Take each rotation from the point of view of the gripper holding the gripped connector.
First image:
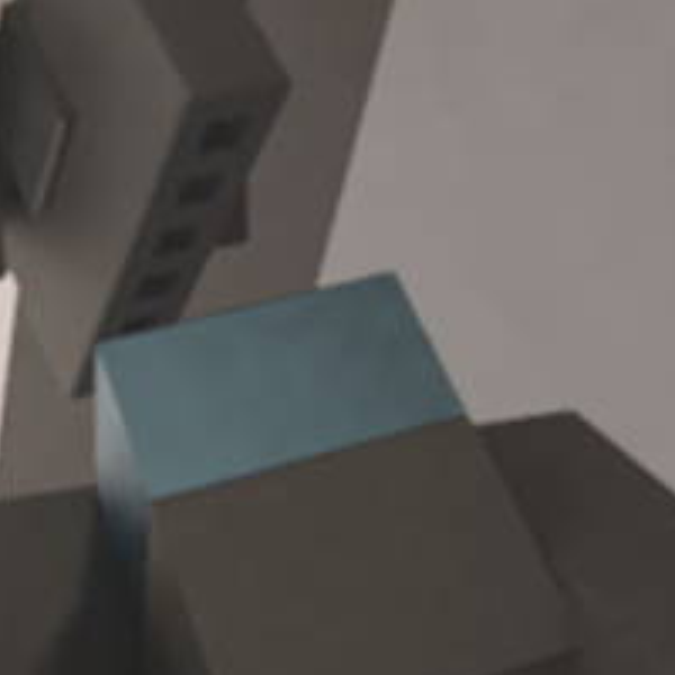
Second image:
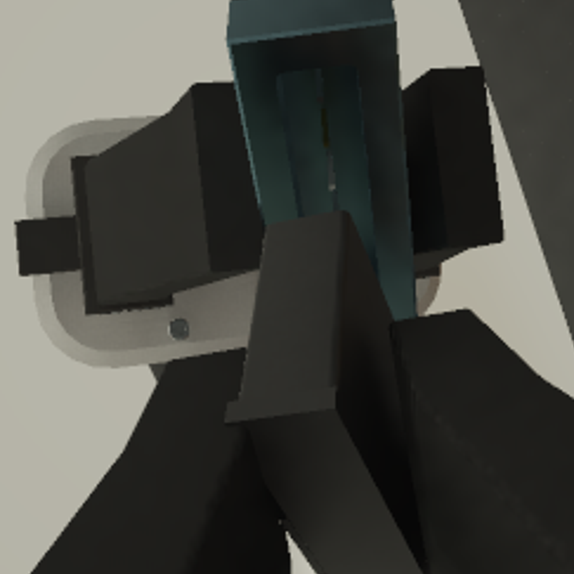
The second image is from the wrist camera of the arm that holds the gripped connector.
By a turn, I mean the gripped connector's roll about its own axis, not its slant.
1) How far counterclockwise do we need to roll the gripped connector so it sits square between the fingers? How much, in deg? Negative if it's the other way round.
-12
